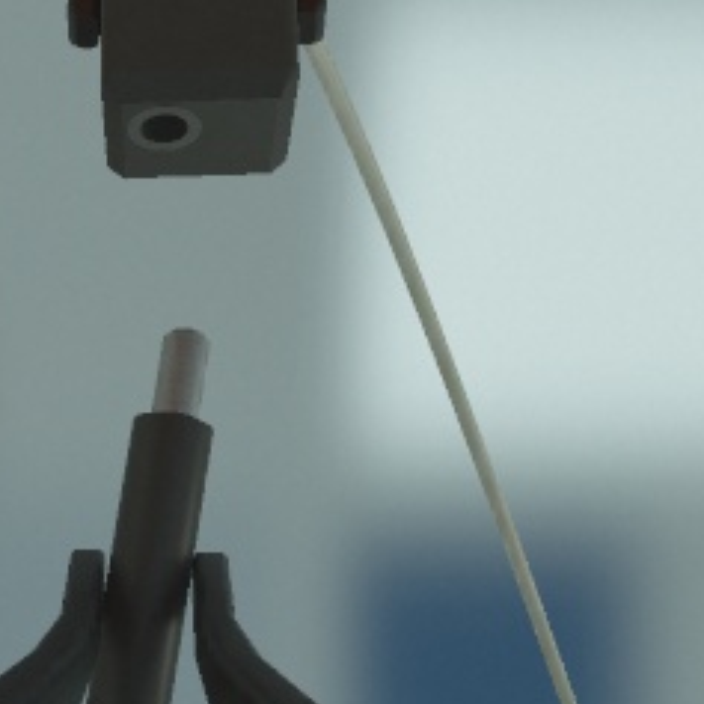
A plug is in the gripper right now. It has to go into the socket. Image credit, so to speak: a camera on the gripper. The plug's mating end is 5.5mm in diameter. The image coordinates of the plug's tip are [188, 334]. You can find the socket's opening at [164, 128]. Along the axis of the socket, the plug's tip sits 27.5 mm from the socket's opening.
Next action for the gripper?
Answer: Swing the plug's back end 9° right and 5° to the near side, pivoting on its tip. Shift the plug 2.5 mm left and 0.7 mm to the far side. Then push it straight in.
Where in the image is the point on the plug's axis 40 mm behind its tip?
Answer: [133, 675]
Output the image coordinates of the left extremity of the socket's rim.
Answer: [140, 129]
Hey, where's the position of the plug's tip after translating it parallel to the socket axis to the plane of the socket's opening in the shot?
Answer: [185, 124]
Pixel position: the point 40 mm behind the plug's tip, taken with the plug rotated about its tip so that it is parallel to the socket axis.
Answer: [192, 676]
